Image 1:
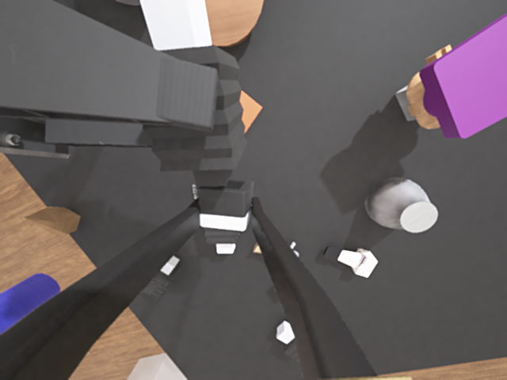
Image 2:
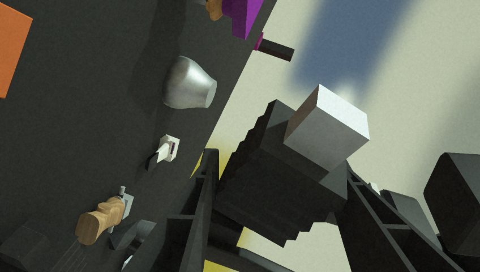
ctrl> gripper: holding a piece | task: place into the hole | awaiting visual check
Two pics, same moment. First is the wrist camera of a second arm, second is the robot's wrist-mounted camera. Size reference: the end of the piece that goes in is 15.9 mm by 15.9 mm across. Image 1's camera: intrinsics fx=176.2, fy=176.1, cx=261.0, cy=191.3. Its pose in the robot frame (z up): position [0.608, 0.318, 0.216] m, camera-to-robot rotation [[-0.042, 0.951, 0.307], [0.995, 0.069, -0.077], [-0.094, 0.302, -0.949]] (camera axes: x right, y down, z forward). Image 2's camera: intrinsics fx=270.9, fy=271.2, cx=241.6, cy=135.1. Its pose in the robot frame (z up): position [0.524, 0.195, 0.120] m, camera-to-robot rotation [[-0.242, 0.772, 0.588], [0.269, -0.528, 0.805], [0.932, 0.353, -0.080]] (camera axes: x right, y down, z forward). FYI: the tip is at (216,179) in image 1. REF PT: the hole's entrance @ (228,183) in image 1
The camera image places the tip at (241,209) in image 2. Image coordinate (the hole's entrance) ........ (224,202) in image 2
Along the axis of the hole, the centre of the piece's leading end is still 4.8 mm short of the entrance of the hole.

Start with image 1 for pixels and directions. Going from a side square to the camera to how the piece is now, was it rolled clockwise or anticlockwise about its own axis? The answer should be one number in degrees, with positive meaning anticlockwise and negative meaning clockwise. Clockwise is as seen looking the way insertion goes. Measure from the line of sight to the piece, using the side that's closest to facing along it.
-22

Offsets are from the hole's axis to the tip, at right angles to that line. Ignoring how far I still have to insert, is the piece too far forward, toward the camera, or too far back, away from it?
It's too far forward.

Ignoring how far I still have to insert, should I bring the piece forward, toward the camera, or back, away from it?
I should bring it back.

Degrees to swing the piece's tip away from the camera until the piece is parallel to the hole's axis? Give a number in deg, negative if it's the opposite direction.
-13

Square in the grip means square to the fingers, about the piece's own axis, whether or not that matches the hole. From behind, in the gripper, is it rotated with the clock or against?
with

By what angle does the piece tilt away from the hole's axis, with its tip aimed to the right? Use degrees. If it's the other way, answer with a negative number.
9

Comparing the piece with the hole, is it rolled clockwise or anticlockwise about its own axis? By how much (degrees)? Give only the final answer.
3 degrees anticlockwise

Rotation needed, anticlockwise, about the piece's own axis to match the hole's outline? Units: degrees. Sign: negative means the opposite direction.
-3
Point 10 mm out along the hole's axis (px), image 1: (228,168)
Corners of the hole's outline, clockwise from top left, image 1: (208,186), (219,179), (245,181), (239,189)
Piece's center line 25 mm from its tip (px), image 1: (205,134)
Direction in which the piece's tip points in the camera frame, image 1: [0.06, 0.85, 0.53]
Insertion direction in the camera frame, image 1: [-0.05, 0.95, 0.30]
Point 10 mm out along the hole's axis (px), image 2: (228,189)
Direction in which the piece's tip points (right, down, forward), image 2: [-0.45, 0.61, 0.65]
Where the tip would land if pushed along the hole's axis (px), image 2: (239,215)
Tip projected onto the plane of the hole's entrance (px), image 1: (216,187)

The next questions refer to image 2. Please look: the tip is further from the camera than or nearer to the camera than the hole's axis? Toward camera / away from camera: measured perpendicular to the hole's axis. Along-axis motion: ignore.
Nearer

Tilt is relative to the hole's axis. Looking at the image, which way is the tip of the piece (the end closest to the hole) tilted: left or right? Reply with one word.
left

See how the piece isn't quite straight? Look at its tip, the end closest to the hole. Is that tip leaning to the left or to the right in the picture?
Left
